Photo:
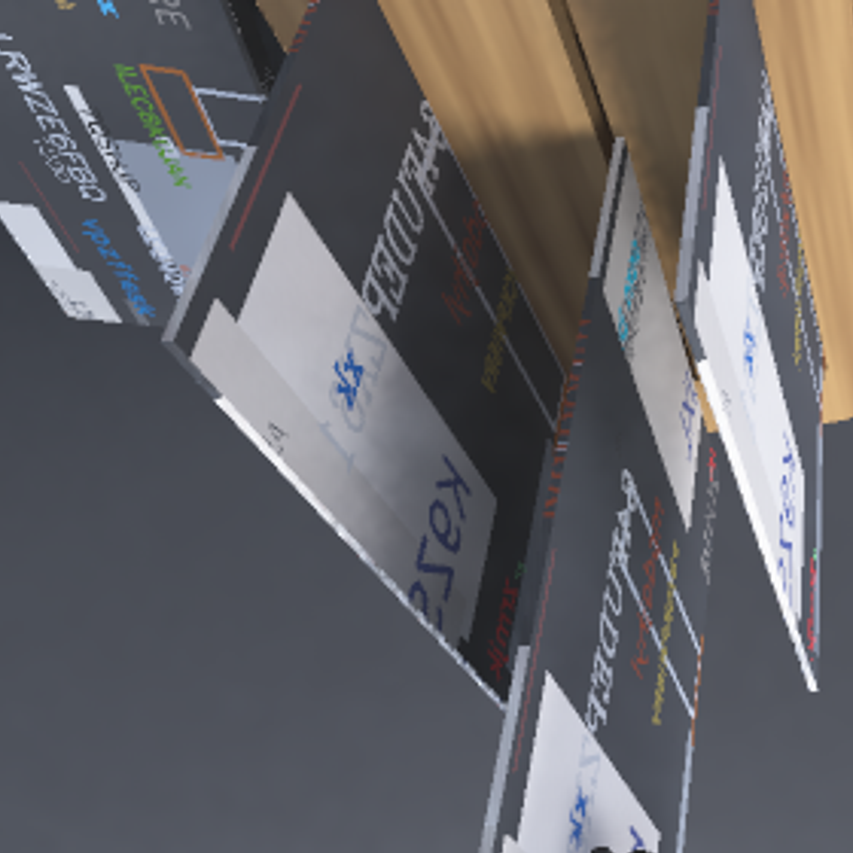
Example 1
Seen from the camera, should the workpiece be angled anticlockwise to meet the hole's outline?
Yes
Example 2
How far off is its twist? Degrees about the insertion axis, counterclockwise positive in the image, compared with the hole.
-3.5
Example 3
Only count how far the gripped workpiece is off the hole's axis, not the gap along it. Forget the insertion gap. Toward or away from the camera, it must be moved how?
Toward the camera
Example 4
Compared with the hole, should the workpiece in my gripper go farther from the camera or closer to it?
It should go closer to the camera.
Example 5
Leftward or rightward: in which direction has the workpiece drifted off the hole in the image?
Rightward
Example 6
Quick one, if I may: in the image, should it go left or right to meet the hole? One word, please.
left
